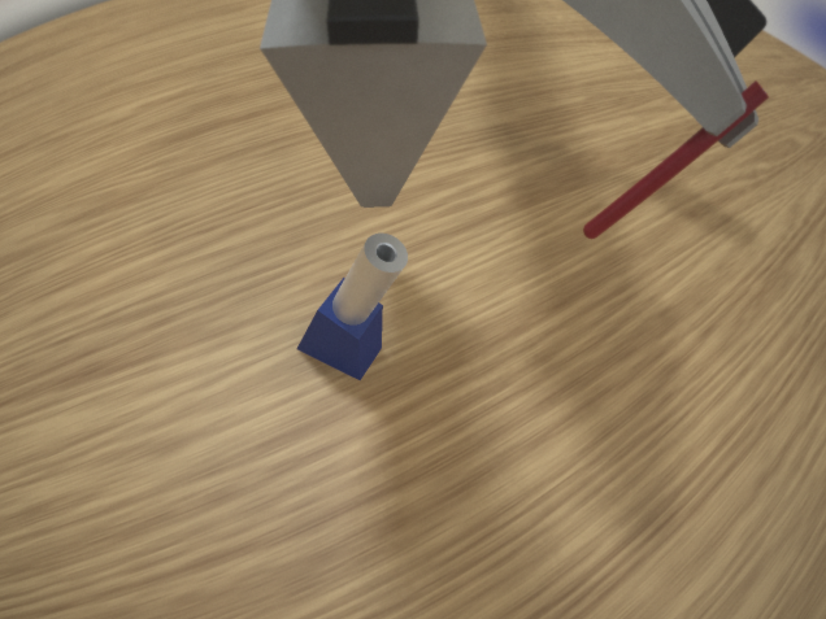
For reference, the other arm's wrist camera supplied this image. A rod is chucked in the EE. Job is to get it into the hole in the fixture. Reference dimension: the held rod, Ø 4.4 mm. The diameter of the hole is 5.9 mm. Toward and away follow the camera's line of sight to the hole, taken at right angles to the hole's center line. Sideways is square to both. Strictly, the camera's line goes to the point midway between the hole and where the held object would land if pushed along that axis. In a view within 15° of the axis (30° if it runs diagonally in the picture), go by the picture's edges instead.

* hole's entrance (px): (386, 252)
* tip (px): (585, 234)
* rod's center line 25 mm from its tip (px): (657, 177)
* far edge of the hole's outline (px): (392, 247)
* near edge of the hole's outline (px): (380, 257)
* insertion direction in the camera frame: [-0.31, 0.48, 0.82]
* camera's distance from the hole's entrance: 14.2 cm
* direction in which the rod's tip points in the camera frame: [-0.41, 0.46, 0.79]
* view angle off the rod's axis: 62°
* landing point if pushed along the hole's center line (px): (507, 304)
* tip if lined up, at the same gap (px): (443, 163)
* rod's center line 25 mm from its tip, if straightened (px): (650, 174)

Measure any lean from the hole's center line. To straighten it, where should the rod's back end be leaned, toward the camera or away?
It should be leaned toward the camera.

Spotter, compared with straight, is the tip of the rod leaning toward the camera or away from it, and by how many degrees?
Toward the camera, 4°

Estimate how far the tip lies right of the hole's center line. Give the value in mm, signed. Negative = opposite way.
+37

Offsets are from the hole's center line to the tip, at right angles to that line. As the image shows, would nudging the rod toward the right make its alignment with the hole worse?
Yes

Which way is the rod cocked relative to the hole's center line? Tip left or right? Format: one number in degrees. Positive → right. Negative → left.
-5

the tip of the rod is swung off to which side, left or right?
left
